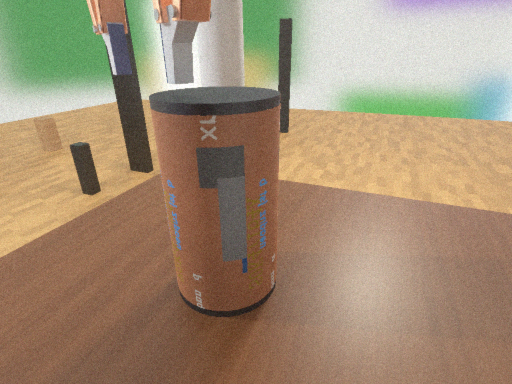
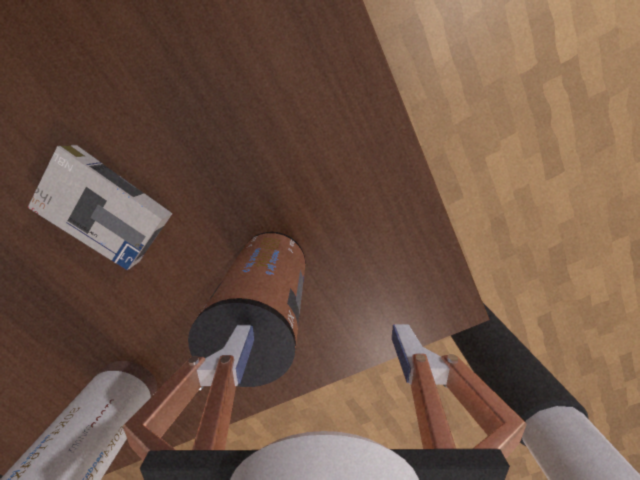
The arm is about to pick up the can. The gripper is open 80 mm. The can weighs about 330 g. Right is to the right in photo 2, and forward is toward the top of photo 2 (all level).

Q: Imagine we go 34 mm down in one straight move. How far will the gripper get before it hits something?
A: About 6 mm
